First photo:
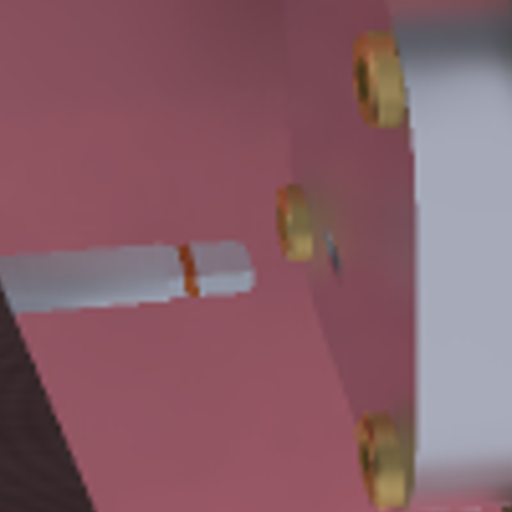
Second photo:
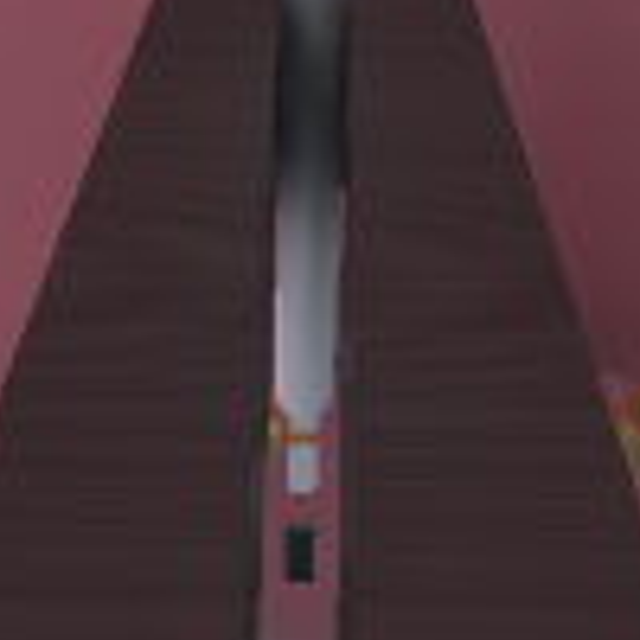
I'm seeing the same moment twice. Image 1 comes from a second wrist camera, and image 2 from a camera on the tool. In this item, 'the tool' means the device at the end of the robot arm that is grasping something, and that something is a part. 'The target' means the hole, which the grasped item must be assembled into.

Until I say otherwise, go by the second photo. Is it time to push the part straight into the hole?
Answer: Yes. It's lined up and straight, so slide it straight in.
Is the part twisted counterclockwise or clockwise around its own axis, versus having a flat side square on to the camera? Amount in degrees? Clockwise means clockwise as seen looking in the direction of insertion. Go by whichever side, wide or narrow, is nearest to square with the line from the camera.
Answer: Hard to tell from this view: probably between 4.0° clockwise and 26.0° counterclockwise. A closer look or another angle would help.
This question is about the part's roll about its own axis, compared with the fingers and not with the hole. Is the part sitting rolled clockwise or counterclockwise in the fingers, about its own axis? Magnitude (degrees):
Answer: Unclear from this view: somewhere between 17.0° clockwise and 13.0° counterclockwise. A closer look or another angle would help.
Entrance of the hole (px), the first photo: [333, 258]
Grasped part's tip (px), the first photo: [249, 265]
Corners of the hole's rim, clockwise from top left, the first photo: [326, 230], [340, 264], [340, 287], [327, 253]
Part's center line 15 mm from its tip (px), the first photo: [38, 282]
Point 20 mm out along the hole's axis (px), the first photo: [52, 281]
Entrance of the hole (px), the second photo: [299, 550]
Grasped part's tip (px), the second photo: [302, 472]
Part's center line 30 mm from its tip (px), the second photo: [313, 46]
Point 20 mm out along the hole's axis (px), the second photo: [306, 280]
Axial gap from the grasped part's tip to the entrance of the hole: 6 mm
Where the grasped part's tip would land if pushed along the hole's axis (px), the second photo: [300, 550]
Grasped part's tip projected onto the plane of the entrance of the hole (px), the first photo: [333, 258]
